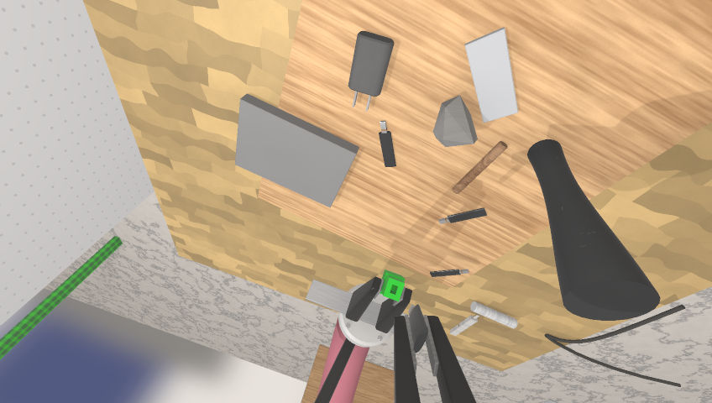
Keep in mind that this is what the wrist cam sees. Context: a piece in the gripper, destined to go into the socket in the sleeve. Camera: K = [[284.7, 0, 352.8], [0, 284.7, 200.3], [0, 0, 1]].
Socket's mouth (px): (394, 289)
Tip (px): (412, 308)
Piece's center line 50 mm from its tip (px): (420, 338)
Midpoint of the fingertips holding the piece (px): (415, 320)
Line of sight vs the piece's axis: 14°
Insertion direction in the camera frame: [0.04, 0.12, 0.99]
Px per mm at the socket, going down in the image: 1.5
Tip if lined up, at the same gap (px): (396, 294)
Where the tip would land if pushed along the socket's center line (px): (408, 302)

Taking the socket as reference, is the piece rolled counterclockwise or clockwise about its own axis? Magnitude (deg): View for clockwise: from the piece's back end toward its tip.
Can't tell exactly from this view: probably between 21° clockwise and 11° counterclockwise. I'd look again from closer, or from another side.

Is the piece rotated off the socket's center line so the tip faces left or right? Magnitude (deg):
Right, 5°

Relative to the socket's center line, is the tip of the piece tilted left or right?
Right

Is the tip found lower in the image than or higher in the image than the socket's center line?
Lower

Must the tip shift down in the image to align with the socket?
No

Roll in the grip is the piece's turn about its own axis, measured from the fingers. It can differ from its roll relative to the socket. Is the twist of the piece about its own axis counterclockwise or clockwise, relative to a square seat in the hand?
Clockwise
